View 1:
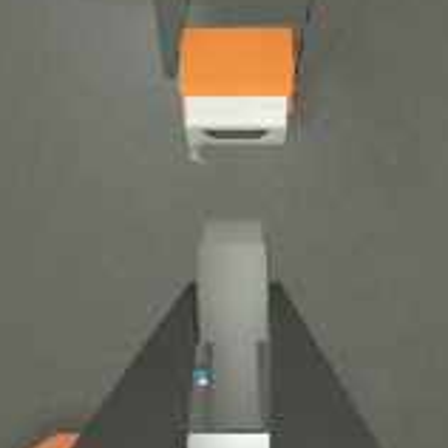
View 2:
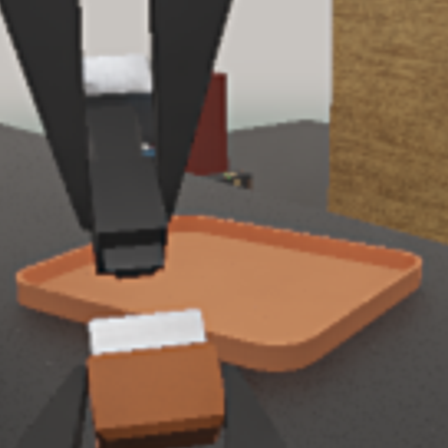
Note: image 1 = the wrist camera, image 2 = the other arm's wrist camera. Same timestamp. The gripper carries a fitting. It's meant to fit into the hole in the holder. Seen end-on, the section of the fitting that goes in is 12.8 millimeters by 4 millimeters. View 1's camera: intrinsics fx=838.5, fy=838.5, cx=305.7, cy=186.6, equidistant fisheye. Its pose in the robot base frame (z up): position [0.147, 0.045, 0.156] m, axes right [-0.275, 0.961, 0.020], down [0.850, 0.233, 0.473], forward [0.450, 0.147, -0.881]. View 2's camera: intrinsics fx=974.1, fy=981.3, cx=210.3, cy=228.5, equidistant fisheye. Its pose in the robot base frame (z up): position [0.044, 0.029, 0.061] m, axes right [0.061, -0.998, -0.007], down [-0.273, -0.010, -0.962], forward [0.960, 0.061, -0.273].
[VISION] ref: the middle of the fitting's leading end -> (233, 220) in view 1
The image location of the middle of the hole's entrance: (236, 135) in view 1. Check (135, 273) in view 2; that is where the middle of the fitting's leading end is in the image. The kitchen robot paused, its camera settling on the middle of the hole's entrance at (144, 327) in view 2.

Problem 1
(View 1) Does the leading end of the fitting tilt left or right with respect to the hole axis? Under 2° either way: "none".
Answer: none
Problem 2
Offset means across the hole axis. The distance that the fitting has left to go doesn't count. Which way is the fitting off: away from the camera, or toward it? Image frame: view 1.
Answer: away
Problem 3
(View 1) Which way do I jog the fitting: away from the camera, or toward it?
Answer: toward
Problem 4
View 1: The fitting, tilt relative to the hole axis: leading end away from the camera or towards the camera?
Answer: Towards
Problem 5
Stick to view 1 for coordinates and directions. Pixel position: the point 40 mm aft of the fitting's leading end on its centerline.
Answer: (236, 398)
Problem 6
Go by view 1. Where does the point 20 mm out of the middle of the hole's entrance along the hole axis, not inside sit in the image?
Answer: (236, 224)
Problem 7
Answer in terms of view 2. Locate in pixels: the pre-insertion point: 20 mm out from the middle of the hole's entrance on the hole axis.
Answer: (131, 240)
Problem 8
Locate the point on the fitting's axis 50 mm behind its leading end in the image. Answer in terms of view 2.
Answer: (107, 111)
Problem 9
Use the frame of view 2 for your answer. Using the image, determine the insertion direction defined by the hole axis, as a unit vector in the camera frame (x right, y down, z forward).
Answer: [0.17, 0.86, -0.48]
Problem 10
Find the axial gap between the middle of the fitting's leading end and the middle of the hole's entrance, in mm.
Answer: 16.9 mm
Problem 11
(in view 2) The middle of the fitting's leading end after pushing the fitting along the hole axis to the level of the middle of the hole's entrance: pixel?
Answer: (146, 345)
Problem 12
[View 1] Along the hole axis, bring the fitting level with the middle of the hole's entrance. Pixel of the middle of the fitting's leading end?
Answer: (233, 148)
